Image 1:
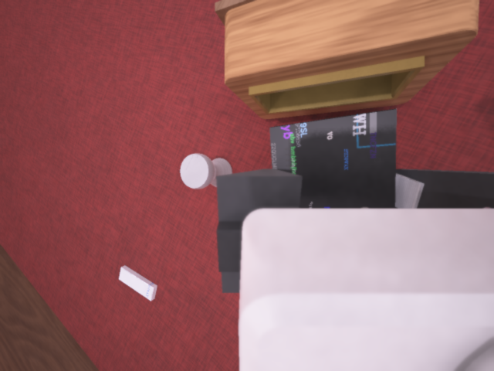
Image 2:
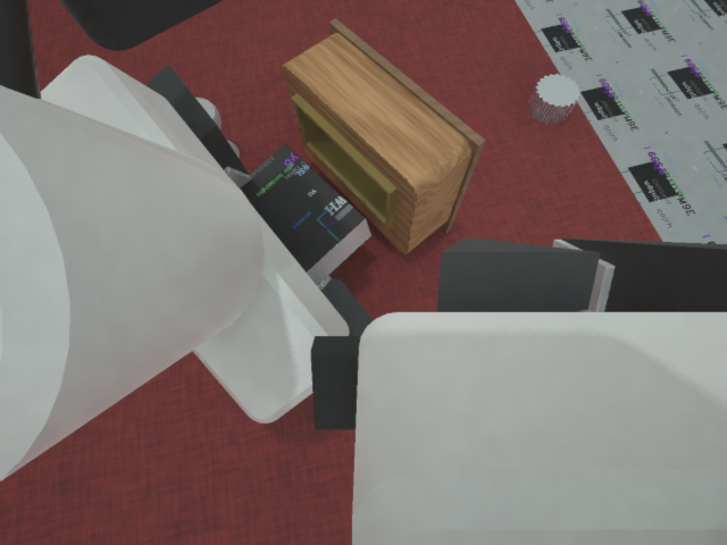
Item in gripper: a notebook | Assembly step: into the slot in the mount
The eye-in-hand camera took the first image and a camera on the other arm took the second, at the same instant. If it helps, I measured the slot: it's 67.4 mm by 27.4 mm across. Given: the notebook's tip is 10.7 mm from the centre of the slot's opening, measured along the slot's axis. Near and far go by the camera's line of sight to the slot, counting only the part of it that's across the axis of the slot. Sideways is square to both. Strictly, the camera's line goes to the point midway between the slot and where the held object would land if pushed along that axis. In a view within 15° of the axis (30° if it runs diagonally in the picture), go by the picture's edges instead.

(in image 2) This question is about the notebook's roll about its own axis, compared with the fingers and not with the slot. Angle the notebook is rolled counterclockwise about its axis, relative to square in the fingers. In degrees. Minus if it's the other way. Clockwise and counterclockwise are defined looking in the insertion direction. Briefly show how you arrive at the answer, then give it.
Across its tip, its midline runs from [292, 156] to [368, 227]
Square in the fingers, that would run from [287, 144] to [368, 234]
So it's rolled about 24° counterclockwise
Answer: +24

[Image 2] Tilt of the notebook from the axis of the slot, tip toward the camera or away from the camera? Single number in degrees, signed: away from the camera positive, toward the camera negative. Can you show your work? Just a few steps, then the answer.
If it were straight, the notebook would be seen about 75° from end-on
It's seen about 80° from end-on
Its tail end leans 80 - 75 = 5° away from the camera, so its tip points toward the camera
Answer: -5

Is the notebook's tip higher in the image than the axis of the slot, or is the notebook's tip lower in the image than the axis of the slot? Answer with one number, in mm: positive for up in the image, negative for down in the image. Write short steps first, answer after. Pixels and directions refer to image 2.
Tip at [328, 190], slot at [340, 165]
Gap along the axis ≈ 10.7 mm
Pushed straight in, it lands at [344, 178]
Its miss has a component of 12.9 px down in the image
Scale that way ≈ 2.0 px/mm
Offset = 12.9 / 2.0 = 6.4 mm
Answer: -6.4

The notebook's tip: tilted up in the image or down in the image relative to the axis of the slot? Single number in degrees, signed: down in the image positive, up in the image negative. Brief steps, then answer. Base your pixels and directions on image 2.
Tip at [328, 190]
30 mm back along its center line: [285, 228]
If it were straight, that would be at [281, 223]
The difference has a component of 6.0 px down in the image
At about 2.01 px/mm, that's 6.0 / 2.01 = 3.0 mm
Its tail end leans asin(3.0 / 30) = 6° that way, so its tip points up in the image
Answer: -6

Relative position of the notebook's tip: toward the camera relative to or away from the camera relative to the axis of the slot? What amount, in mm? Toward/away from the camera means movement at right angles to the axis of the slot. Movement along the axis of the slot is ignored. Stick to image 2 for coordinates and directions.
Away, 7.6 mm

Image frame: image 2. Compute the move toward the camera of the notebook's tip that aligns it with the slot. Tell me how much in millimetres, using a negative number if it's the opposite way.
+7.6

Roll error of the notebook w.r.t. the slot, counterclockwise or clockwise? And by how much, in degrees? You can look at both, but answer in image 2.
Counterclockwise, 2°

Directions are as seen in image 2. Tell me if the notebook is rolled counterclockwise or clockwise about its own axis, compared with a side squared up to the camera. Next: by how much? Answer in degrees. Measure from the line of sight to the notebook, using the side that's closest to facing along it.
Counterclockwise, 32°
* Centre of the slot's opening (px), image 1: [323, 97]
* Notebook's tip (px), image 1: [326, 121]
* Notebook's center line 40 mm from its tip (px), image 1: [328, 189]
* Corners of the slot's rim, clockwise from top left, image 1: [256, 96], [411, 71], [391, 97], [269, 112]
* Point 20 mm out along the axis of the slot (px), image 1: [323, 134]
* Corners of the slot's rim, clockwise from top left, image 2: [295, 105], [385, 193], [384, 222], [306, 143]
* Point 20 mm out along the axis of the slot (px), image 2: [309, 187]
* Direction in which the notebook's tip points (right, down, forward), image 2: [0.72, -0.68, 0.11]
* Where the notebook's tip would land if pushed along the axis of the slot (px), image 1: [326, 103]

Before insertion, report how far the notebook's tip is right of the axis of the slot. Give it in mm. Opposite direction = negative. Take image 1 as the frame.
+1.6

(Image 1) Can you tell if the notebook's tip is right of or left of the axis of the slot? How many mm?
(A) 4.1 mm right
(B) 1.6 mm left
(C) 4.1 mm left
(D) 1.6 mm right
D
